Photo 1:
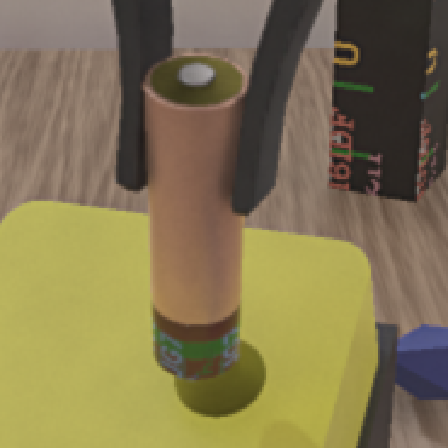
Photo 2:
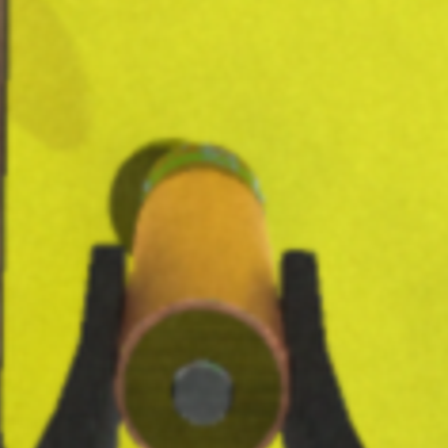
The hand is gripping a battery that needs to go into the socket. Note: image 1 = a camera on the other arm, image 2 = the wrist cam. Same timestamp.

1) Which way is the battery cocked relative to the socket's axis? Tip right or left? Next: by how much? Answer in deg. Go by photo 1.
left, 13°

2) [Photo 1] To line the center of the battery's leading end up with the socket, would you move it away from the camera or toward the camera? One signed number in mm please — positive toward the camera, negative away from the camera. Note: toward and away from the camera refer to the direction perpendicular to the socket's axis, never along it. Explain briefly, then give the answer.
Tip at (196, 350), socket at (220, 376)
Gap along the axis ≈ 9.6 mm
Pushed straight in, it lands at (203, 373)
Its miss has a component of 7.4 px away from the camera
Scale that way ≈ 3.9 px/mm
Offset = 7.4 / 3.9 = 1.9 mm
Answer: 1.9

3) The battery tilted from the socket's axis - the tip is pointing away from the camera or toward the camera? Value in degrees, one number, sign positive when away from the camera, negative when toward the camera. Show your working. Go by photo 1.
Tip at (196, 350)
50 mm back along its center line: (196, 151)
If it were straight, that would be at (147, 201)
The difference has a component of 41.6 px away from the camera
At about 4.23 px/mm, that's 41.6 / 4.23 = 9.8 mm
Its tail end leans asin(9.8 / 50) = 11° that way, so its tip points toward the camera
Answer: -11
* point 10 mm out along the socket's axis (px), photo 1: (212, 352)
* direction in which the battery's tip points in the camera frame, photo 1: [-0.03, 0.71, 0.70]
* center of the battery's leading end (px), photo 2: (202, 203)
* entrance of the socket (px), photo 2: (172, 204)
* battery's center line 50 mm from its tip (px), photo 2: (202, 332)
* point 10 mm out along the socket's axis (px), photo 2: (177, 203)
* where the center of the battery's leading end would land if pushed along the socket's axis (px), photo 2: (196, 204)
